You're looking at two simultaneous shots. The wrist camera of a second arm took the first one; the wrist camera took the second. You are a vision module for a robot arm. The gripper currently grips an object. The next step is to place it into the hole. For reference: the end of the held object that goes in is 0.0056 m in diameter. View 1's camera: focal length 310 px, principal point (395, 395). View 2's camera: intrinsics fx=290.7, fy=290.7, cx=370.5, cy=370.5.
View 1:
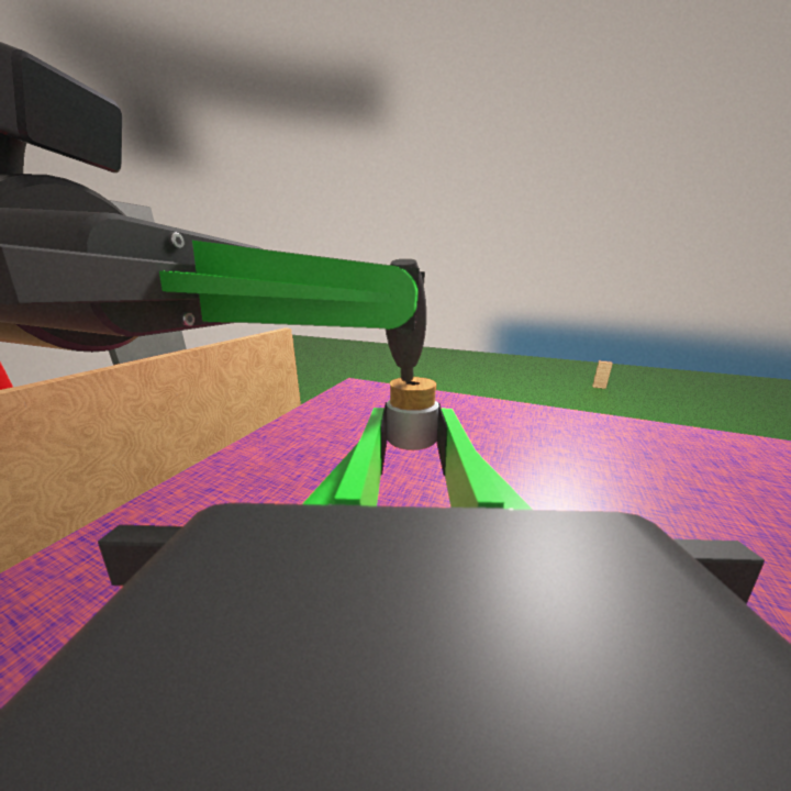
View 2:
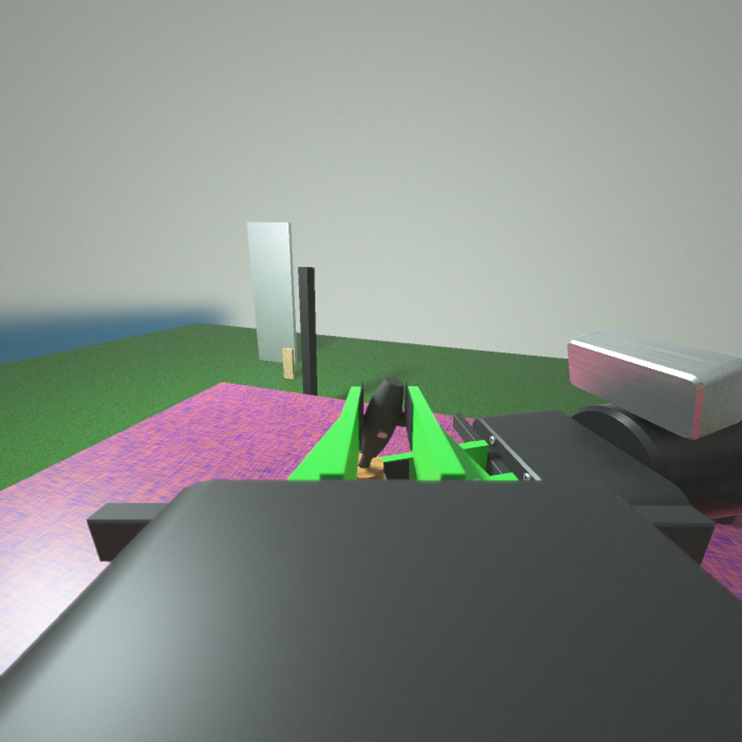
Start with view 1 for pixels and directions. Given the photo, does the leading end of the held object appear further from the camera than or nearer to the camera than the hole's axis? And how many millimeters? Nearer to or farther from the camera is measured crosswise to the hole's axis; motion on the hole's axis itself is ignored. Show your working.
View 1: tip at (407, 378), hole at (412, 383)
View 2: tip at (364, 464), hole at (364, 464)
Let g be the gap along the axis, d the offset away from view 1's camera, and s the offset to the right in view 1
s ≈ -2.5 mm
In view 1 it looks 1.9 mm out along the axis: 0.96 g + 0.28 d = 1.9
In view 2 it looks -0.1 mm across the axis (right is positive): -1.0 d - 0.07 s = -0.1
Solving: g = 1.9 mm, d = 0.3 mm
So: 0.3 mm further
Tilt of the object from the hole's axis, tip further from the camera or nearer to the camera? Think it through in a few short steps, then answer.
If it were straight, the object would be seen about 75° from end-on
It's seen about 57° from end-on
Its back end leans 75 - 57 = 18° nearer to the camera, so its tip points further from the camera
So: further
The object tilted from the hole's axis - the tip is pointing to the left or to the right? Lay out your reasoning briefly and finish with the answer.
Tip at (407, 378)
30 mm back along its center line: (405, 312)
If it were straight, that would be at (408, 306)
The difference has a component of 2.5 px to the left
At about 2.56 px/mm, that's 2.5 / 2.56 = 1.0 mm
Its back end leans asin(1.0 / 30) = 2° that way, so its tip points to the right
So: right
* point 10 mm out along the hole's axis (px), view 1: (413, 360)
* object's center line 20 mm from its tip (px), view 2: (376, 432)
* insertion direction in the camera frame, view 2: [0.01, 0.94, 0.34]
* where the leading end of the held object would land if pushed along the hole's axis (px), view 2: (364, 467)
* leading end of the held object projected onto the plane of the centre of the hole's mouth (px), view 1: (407, 383)
